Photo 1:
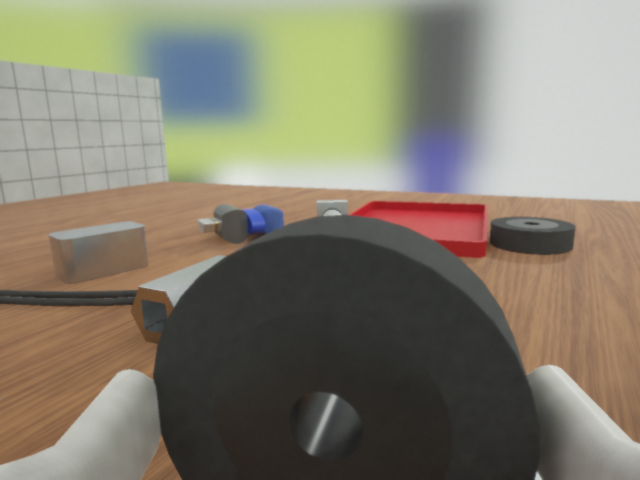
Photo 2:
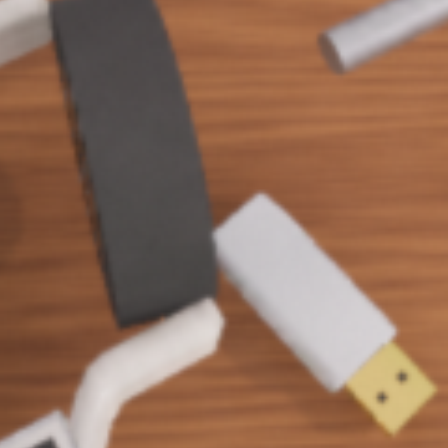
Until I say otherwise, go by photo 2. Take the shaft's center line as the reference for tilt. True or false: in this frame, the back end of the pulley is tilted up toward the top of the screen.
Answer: True
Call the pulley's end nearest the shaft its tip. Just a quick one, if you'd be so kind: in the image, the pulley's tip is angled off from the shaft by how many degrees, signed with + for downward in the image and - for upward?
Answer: +14°
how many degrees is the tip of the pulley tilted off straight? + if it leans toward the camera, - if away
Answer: +4°
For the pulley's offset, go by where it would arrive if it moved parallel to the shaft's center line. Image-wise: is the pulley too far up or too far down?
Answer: Too far down
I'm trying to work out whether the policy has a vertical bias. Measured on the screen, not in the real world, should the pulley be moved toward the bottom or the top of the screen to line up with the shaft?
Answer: Top
